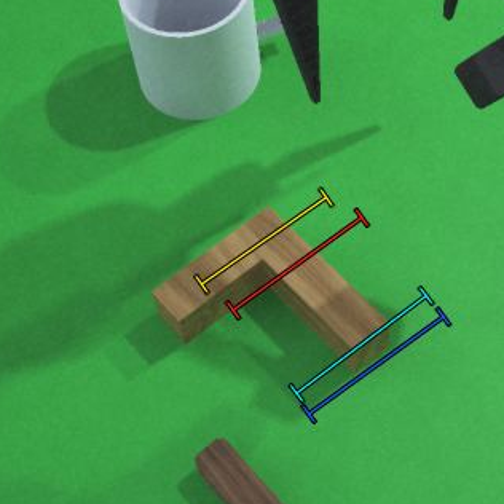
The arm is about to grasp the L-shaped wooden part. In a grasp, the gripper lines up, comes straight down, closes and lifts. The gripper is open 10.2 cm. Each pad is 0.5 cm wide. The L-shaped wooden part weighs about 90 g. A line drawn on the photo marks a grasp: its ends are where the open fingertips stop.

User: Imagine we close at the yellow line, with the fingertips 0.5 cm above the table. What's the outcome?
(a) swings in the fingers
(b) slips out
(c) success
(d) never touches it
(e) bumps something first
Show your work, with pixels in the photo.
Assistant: Open fingertips: [201, 284] and [326, 197]
Way in: a finger hits the L-shaped wooden part at [193, 269].
Answer: e
